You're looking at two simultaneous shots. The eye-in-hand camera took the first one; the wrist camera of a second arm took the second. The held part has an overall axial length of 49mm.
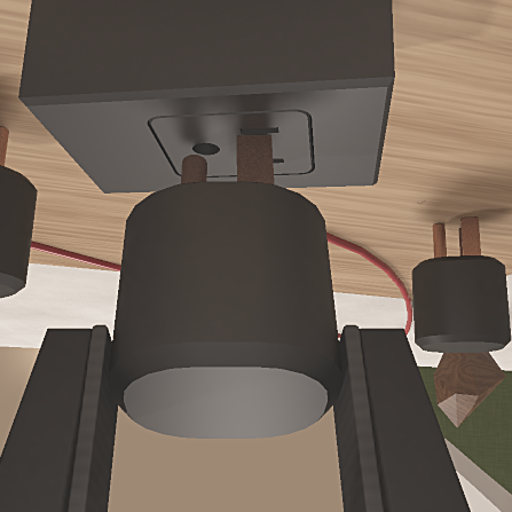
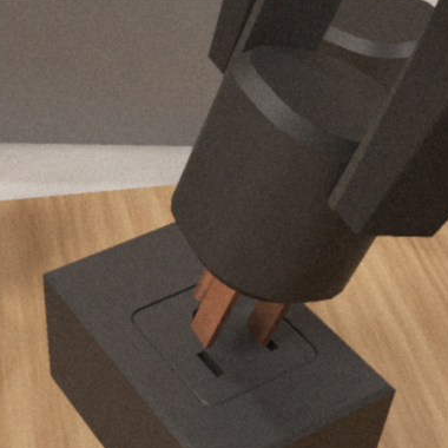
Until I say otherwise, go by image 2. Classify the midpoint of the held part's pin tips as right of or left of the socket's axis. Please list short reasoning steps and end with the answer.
Tip at (216, 318), socket at (222, 334)
Gap along the axis ≈ 2.6 mm
Pushed straight in, it lands at (215, 328)
Its miss has a component of 7.5 px left
Scale that way ≈ 5.17 px/mm
Offset = 7.5 / 5.17 = 1.5 mm
Answer: Left

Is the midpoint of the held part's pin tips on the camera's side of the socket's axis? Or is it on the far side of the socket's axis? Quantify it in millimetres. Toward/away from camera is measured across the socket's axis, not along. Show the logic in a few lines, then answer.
Image 2: tip at (216, 318), socket at (222, 334)
Image 1: tip at (225, 161), socket at (236, 147)
Let g be the gap along the axis, d the offset away from image 2's camera, and s the offset to the right in image 2
s ≈ -1.4 mm
In image 2 it looks 2.9 mm out along the axis: 0.7 g + 0.71 d = 2.9
In image 1 it looks 2.6 mm out along the axis: 0.9 g - 0.22 d - 0.38 s = 2.6
Solving: g = 2.7 mm, d = 1.5 mm
Answer: 1.5 mm to the far side

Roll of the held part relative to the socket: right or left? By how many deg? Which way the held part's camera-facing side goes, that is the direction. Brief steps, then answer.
Across its tip, its midline runs from (185, 319) to (246, 318)
Matched to the socket, that would run from (188, 323) to (243, 314)
So it's rolled about 9° left
Answer: 9° left

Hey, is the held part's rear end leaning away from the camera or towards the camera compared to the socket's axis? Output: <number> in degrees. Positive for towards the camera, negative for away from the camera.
-8
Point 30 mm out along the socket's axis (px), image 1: (231, 302)
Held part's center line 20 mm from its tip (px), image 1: (225, 246)
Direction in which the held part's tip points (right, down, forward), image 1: [0.00, -0.82, 0.57]
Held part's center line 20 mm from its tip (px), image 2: (259, 237)
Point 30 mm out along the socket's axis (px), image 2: (236, 212)
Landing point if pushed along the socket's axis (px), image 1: (226, 148)
